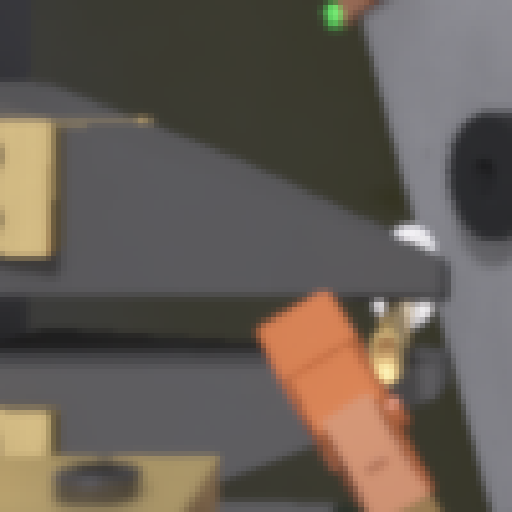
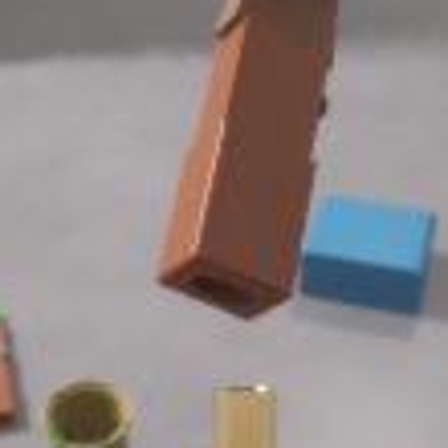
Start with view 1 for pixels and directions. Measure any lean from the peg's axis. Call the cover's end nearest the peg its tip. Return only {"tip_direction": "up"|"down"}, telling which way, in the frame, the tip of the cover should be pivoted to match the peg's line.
{"tip_direction": "down"}
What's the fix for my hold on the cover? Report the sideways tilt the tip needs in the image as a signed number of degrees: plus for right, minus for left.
15.6°
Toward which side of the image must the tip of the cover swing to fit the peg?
Right
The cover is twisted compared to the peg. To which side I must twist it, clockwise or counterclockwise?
Clockwise
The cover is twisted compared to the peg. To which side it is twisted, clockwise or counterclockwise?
Counterclockwise
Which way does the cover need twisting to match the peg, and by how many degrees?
Clockwise, 29.0°
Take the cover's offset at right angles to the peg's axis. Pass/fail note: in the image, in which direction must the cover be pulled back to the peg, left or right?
Right
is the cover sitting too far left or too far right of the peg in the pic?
too far left
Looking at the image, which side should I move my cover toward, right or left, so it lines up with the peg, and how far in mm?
Right, 7 mm
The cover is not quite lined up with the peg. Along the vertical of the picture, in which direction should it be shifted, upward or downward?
Downward
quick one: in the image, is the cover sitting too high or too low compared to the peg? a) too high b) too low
a
